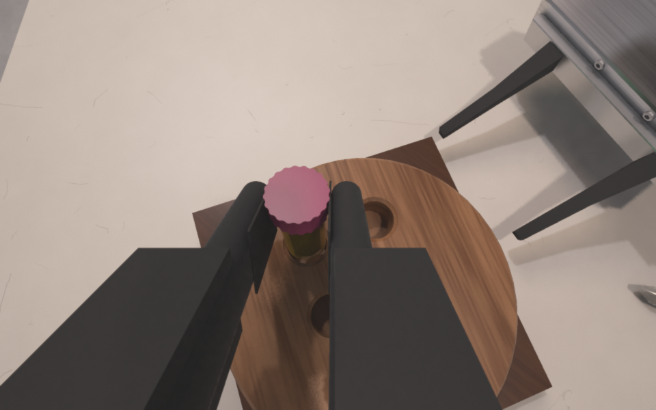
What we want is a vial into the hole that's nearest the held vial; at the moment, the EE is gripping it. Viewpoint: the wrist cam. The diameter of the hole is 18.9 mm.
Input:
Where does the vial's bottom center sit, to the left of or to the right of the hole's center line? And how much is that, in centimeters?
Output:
Left, 0.01 cm

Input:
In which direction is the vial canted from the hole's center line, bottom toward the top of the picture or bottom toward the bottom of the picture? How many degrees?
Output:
Down, 11°

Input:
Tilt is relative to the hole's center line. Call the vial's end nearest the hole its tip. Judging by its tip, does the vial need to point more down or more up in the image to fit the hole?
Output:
up
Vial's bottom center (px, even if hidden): [306, 241]
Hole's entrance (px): [306, 242]
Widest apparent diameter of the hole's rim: 41 px
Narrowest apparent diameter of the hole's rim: 40 px
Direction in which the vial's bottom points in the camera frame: [0.00, 0.45, 0.89]
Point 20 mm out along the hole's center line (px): [305, 234]
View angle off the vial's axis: 21°
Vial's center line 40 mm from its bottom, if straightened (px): [302, 221]
